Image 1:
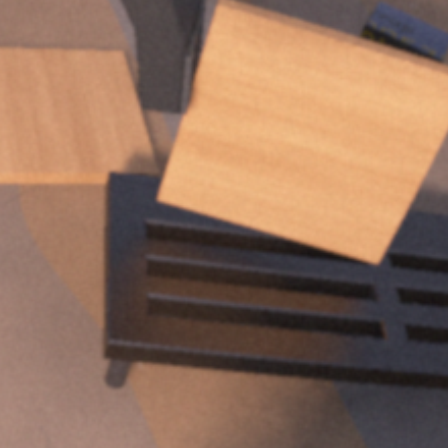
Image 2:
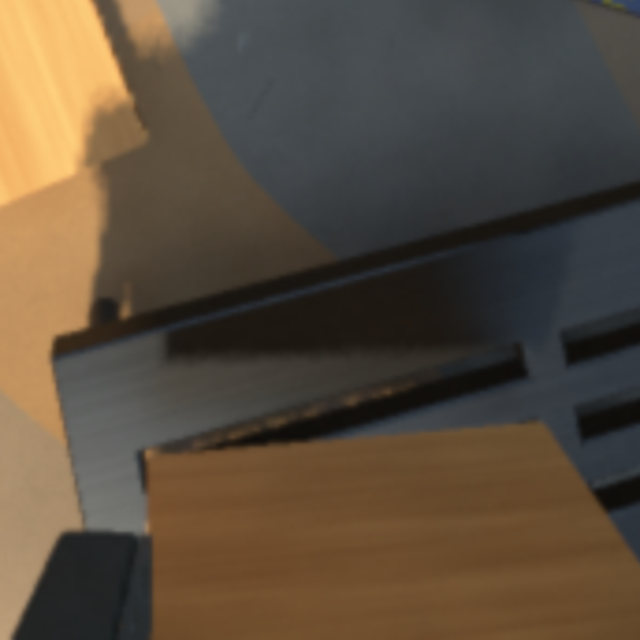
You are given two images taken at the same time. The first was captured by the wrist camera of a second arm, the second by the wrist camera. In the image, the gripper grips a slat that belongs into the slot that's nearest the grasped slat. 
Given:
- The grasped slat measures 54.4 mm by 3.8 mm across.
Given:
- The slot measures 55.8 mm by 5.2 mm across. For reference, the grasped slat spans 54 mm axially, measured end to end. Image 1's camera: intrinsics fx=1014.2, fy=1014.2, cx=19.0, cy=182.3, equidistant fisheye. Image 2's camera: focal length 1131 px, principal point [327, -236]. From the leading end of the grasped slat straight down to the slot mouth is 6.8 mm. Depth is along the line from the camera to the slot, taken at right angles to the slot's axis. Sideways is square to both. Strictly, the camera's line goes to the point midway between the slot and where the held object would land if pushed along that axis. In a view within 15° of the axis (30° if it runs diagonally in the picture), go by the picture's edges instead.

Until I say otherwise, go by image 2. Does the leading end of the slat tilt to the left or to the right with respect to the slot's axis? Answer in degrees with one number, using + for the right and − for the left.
-1

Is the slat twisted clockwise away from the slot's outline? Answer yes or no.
Yes

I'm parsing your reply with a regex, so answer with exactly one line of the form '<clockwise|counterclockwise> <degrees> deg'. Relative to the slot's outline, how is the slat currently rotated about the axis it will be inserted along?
clockwise 12 deg

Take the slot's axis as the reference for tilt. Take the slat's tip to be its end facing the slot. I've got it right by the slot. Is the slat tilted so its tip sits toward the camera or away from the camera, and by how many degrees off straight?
Tip away from the camera, 2°

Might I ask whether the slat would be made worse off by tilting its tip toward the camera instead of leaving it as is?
No
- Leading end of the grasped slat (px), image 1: [269, 227]
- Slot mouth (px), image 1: [261, 242]
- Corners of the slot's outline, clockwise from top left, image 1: [147, 220], [366, 247], [369, 263], [147, 237]
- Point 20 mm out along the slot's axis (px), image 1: [285, 183]
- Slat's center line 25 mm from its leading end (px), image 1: [303, 147]
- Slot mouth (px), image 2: [340, 415]
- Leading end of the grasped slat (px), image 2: [350, 452]
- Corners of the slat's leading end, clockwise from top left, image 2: [146, 455], [542, 421], [542, 449], [146, 485]
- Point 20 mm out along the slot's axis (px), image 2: [367, 506]
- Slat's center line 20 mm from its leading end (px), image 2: [382, 545]
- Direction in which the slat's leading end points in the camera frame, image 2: [-0.17, 0.05, 0.98]
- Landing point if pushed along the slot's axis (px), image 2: [342, 423]
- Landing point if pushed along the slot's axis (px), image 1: [261, 246]
